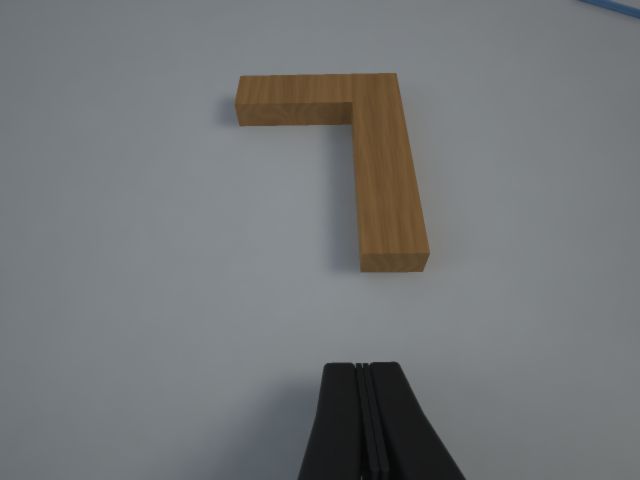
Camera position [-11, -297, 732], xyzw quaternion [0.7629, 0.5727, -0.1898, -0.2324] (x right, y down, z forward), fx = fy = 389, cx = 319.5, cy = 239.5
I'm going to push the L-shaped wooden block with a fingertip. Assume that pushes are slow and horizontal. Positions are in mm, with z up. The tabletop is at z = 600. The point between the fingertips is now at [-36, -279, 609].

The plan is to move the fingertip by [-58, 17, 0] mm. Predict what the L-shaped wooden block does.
It slides along with almost no turn.

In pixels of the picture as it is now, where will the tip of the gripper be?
[353, 230]

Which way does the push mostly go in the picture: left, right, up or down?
up

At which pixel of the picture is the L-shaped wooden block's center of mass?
[349, 136]

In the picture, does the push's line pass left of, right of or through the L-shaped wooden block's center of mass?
Through it

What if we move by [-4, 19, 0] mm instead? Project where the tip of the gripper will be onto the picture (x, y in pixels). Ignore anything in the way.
[414, 361]

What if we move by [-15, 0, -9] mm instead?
[345, 354]

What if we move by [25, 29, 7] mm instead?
[498, 448]

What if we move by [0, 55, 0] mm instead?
[524, 342]

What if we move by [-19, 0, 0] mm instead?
[342, 334]
